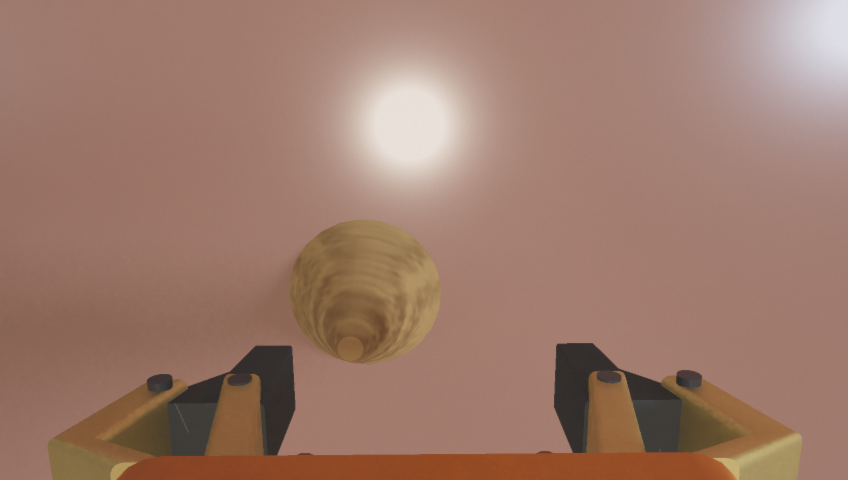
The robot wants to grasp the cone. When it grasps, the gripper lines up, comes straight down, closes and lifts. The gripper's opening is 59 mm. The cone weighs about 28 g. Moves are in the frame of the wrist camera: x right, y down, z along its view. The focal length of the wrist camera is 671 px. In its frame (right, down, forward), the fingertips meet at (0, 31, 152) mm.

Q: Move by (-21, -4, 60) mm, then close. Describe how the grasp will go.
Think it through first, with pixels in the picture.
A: Open fingertips: (263, 325) and (450, 323)
Their height above the table: 33 mm
Way in: clear.
The fingers overlap it by 18 mm from their tips.
Width at the pads: 23 mm
Once gripped, the pads press on it about 25° from head-on.
Weight: about 28 g
Center of mass: (361, 307), 1 mm horizontally from the middle of where it's gripped
The pads can hold that.
Answer: It's held firmly, and lifts cleanly.

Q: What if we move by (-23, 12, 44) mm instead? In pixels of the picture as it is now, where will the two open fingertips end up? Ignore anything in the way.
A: (243, 387) and (445, 386)
